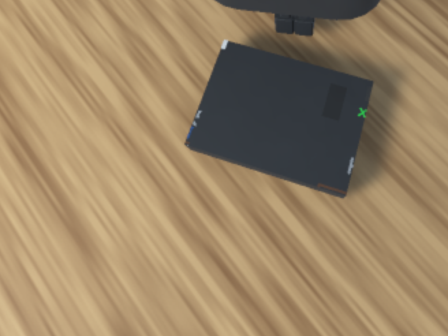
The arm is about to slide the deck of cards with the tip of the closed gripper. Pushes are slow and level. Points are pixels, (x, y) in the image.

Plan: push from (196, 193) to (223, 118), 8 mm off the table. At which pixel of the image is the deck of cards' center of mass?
(281, 116)

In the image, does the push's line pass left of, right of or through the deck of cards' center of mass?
Left of it

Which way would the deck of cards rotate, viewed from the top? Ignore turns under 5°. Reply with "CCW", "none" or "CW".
CW
